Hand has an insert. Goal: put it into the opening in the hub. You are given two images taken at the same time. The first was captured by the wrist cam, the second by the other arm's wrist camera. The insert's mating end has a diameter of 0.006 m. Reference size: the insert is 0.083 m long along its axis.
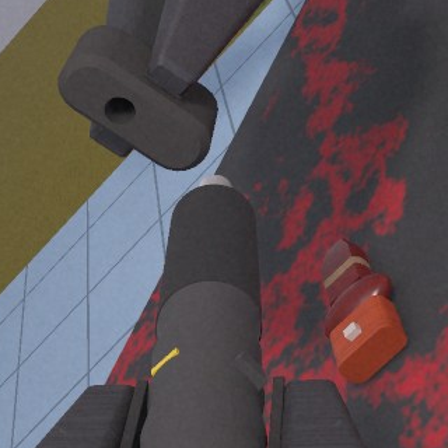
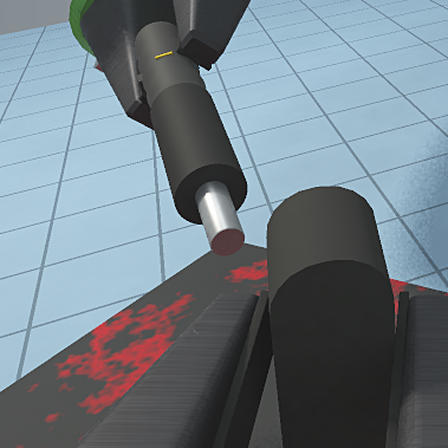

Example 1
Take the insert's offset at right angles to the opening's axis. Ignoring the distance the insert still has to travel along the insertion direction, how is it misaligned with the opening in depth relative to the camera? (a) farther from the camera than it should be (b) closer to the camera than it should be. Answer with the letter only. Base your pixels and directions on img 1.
b
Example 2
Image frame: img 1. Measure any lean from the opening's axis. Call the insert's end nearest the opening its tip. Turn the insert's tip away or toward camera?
toward
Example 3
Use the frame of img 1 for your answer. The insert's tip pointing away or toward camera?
away
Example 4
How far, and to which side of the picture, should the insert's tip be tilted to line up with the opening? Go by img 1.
2° to the right
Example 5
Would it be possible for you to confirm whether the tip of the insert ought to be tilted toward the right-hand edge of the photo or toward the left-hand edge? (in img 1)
It ought to be tilted toward the right-hand edge.
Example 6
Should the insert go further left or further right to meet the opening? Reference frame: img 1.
left
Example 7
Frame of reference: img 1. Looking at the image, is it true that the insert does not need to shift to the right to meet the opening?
Yes
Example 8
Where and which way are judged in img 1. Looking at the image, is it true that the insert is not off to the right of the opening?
No
